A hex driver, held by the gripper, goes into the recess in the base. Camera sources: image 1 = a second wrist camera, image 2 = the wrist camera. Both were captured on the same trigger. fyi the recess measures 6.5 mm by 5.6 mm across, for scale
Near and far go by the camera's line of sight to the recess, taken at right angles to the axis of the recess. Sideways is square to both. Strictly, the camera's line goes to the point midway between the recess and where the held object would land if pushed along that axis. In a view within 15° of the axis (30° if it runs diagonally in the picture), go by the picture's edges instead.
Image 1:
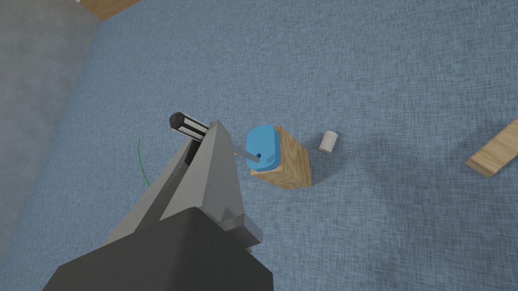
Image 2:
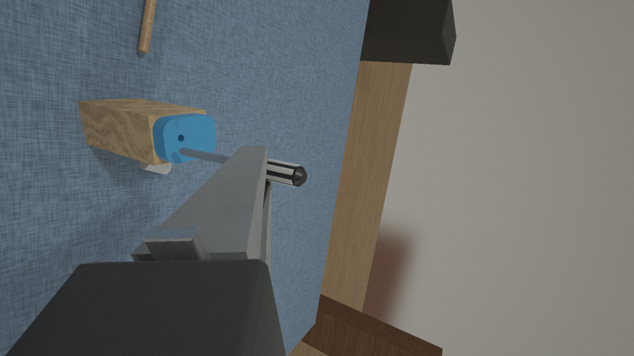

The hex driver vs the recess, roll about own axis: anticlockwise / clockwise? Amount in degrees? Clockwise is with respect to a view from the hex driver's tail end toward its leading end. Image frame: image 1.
Can't tell exactly from this view: probably between 3 degrees clockwise and 32 degrees anticlockwise. A closer look or another angle would help.

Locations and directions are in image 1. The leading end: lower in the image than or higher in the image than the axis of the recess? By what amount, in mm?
lower, 4.9 mm

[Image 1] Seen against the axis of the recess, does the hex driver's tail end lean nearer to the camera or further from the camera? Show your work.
If it were straight, the hex driver would be seen about 34° from end-on
It's seen about 36° from end-on
Its tail end leans 36 - 34 = 2° further from the camera, so its leading end points nearer to the camera
So: further

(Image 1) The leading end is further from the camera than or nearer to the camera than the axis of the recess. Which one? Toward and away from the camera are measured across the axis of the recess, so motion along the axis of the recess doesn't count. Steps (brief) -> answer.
Image 1: leading end at [257, 160], recess at [258, 155]
Image 2: leading end at [182, 151], recess at [181, 138]
Let g be the gap along the axis, d the offset away from image 1's camera, and s the offset downward in image 1
s ≈ 4.9 mm
In image 1 it looks -1.7 mm out along the axis: 0.57 g + 0.82 d - 0.01 s = -1.7
In image 2 it looks 9.6 mm across the axis (down is positive): -0.97 d - 0.24 s = 9.6
Solving: g = 13.1 mm, d = -11.1 mm
So: nearer

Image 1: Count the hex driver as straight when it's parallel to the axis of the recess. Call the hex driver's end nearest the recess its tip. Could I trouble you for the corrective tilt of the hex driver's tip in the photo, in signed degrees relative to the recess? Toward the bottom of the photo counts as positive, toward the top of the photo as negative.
+2°

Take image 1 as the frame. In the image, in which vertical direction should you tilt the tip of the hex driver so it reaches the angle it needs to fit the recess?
Down
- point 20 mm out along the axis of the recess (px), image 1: [249, 150]
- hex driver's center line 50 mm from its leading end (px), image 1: [228, 145]
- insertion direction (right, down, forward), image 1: [0.49, 0.32, 0.81]
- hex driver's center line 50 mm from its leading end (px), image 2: [229, 161]
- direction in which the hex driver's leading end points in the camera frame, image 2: [-0.87, -0.19, 0.45]
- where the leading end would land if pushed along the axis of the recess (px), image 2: [170, 148]
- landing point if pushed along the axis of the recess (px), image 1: [263, 163]

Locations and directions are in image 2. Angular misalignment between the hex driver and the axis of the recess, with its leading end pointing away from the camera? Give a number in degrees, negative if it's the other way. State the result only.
1

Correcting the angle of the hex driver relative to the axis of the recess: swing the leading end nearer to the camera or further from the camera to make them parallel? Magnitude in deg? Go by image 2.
nearer, 1 degree
